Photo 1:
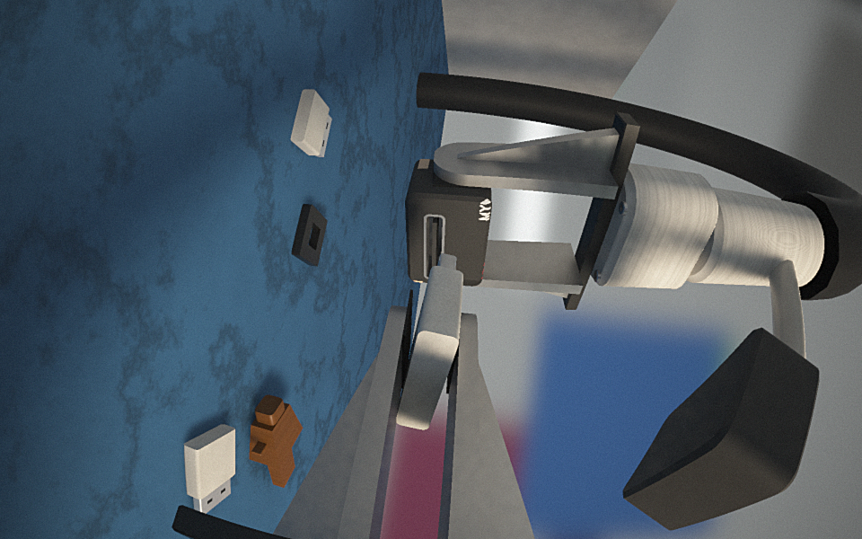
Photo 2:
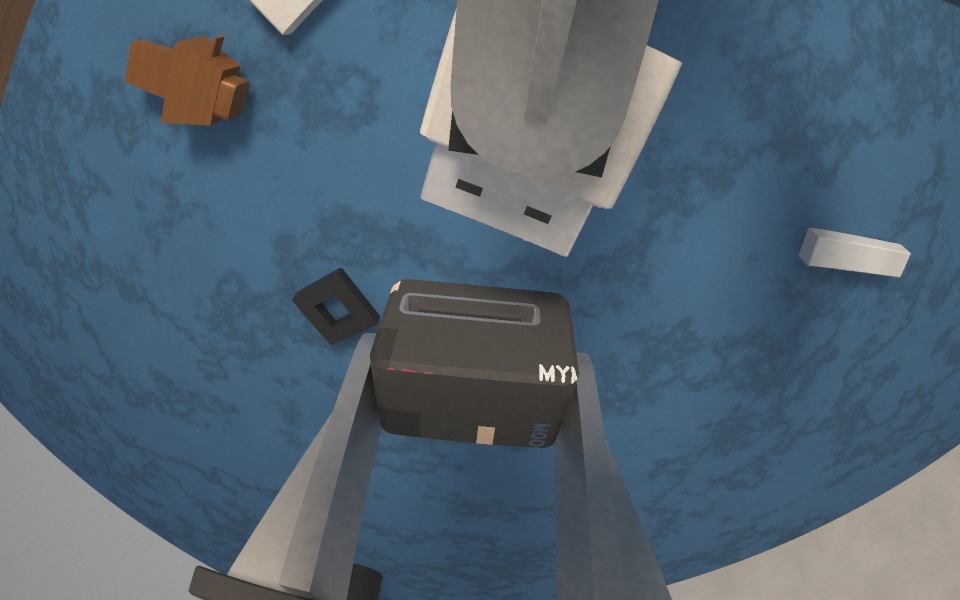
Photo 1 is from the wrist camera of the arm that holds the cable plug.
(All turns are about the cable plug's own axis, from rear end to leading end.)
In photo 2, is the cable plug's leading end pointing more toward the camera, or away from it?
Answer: Away
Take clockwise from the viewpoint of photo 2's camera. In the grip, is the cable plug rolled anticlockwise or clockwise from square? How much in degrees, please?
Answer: Clockwise, 7°
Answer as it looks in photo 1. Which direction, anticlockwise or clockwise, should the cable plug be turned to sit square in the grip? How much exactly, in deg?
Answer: Anticlockwise, 7°
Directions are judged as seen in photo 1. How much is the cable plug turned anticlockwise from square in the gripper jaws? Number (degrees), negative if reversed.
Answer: -7
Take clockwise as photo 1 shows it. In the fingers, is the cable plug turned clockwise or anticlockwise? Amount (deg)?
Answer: Clockwise, 7°
